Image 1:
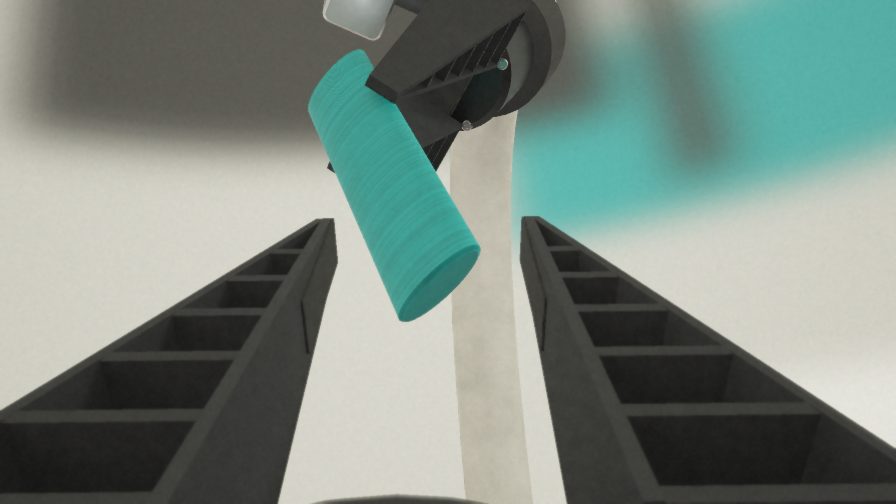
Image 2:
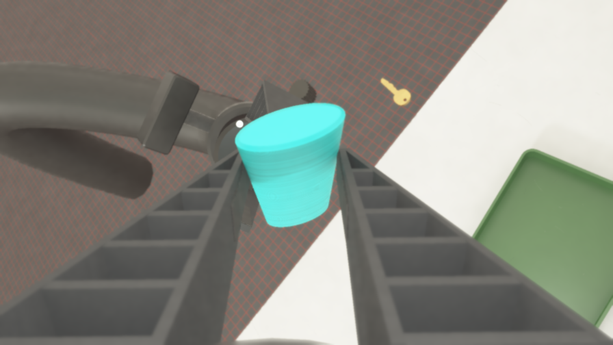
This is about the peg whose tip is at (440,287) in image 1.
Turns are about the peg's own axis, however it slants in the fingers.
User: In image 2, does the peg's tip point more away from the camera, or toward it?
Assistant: away
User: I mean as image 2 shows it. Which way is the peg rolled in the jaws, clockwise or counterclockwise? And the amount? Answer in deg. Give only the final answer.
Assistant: counterclockwise, 16°
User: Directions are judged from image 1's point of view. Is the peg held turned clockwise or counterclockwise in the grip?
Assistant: clockwise
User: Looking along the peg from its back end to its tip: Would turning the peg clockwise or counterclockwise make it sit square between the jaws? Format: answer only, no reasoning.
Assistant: clockwise
